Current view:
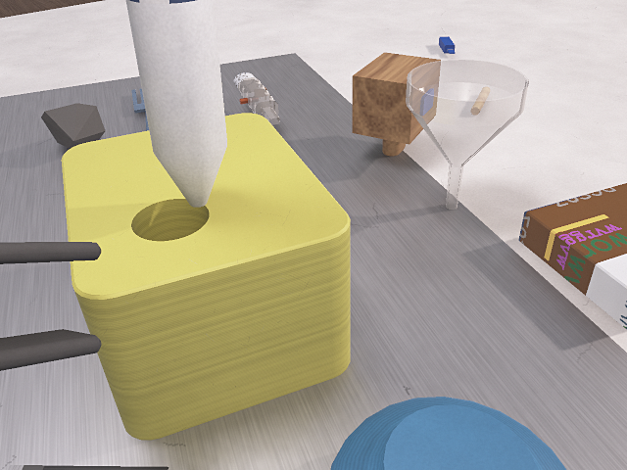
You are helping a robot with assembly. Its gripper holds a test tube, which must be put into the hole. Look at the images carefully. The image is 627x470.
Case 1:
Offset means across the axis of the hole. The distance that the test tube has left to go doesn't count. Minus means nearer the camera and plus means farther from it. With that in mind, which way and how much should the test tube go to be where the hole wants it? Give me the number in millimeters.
-5.6 mm
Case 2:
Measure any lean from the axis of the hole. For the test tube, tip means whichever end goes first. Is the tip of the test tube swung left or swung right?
It's swung left.
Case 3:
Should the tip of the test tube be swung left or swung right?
It should be swung right.
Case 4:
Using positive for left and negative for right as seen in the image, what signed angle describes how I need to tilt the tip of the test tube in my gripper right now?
-2°
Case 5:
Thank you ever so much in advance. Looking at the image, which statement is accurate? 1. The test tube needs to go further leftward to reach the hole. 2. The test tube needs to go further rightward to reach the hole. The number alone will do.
1
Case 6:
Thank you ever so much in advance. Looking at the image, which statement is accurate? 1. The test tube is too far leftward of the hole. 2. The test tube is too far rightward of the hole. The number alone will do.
2
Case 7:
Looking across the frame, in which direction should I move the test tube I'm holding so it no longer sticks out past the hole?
To the left.
